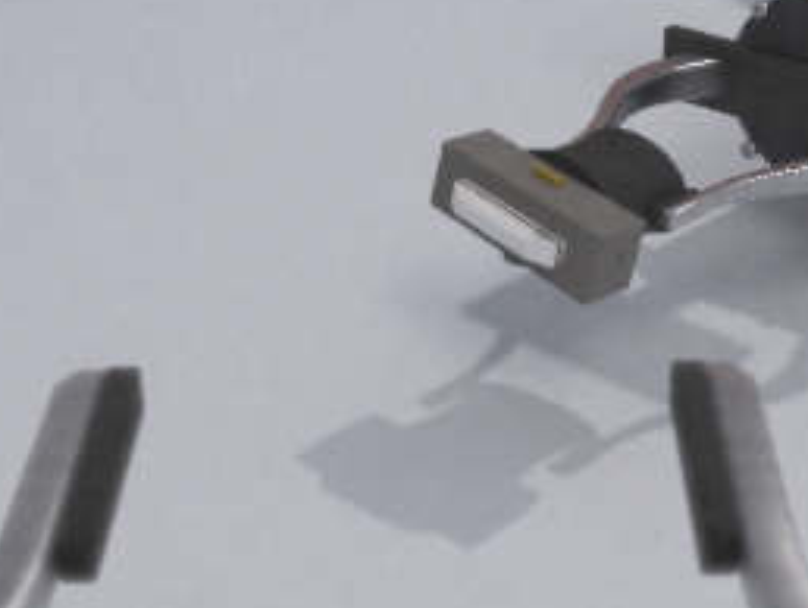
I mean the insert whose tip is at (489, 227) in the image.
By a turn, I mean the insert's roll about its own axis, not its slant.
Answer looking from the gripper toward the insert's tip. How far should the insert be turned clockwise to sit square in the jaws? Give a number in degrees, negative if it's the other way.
+9.8

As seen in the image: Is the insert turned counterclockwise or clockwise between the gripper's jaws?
Clockwise

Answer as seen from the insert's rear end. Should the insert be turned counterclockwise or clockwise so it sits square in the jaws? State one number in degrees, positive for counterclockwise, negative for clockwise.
-9.8

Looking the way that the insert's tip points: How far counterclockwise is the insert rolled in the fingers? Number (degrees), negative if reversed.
+9.8
